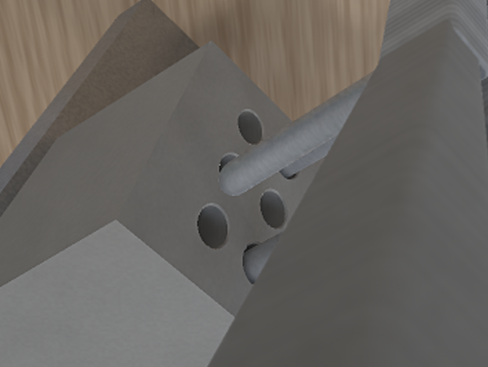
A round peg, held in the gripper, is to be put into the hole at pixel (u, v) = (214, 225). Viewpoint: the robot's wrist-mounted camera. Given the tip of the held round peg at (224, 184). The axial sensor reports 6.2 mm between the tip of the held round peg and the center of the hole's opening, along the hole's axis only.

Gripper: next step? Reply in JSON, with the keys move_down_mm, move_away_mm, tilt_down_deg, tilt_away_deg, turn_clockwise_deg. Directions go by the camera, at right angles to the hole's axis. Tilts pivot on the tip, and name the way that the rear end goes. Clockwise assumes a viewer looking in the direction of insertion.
{"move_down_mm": 4.7, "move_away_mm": 2.0, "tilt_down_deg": 2, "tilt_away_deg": -1, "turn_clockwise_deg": 0}
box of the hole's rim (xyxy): [198, 204, 229, 247]
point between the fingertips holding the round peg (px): (465, 24)
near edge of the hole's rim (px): (200, 233)
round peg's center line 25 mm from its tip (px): (348, 107)
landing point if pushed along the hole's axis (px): (194, 201)
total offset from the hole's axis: 5 mm
